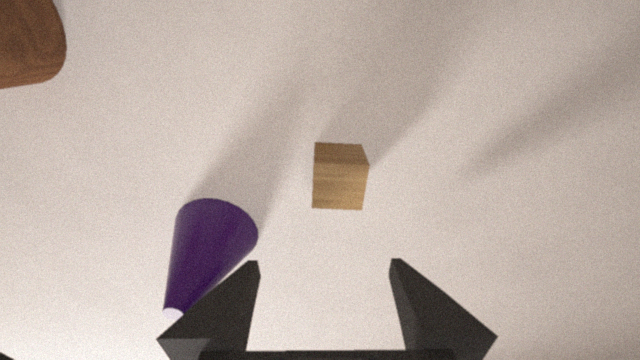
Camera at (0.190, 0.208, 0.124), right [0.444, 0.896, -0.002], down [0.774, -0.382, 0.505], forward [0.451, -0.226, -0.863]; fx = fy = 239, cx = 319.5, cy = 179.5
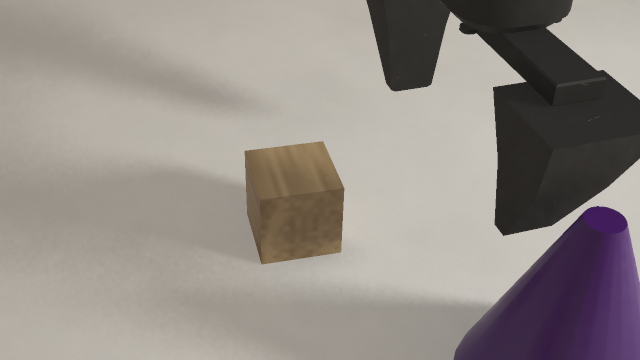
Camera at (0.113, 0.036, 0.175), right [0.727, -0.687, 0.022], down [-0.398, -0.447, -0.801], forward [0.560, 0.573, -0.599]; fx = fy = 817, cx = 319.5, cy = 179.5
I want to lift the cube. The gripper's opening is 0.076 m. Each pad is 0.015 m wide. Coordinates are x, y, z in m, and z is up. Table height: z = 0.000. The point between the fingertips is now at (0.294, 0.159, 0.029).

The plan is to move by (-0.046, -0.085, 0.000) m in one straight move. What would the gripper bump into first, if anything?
The cone

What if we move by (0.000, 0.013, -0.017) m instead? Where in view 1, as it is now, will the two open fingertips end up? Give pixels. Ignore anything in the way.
(282, 240) and (403, 238)

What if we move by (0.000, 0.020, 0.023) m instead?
(283, 295) and (442, 293)

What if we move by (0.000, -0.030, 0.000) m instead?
(218, 282) and (342, 281)

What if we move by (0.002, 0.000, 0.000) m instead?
(260, 270) and (390, 268)
